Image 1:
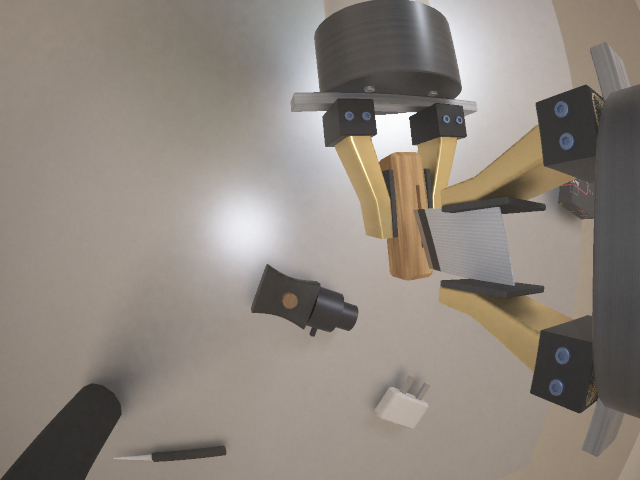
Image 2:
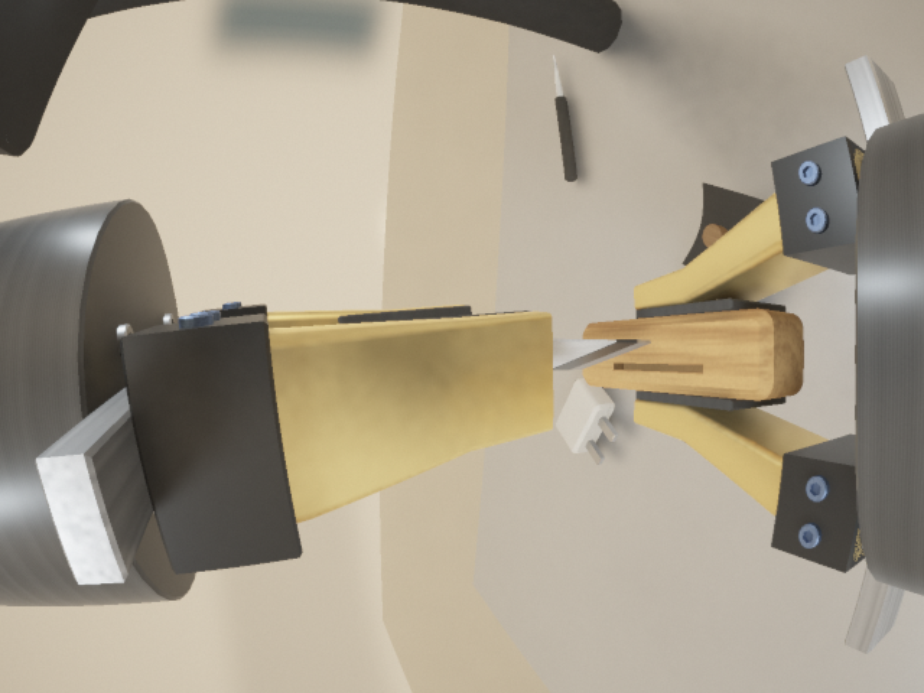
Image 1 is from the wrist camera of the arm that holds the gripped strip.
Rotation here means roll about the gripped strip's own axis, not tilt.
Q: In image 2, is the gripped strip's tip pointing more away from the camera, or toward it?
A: away

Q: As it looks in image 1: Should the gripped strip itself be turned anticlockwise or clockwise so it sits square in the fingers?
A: clockwise

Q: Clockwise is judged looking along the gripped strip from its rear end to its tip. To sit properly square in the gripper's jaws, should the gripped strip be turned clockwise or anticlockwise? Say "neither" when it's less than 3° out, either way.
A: clockwise

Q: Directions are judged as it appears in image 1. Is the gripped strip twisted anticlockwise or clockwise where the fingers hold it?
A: anticlockwise

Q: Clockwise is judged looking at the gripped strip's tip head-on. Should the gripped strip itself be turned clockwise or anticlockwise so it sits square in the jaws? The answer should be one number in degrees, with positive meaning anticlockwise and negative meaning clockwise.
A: 21
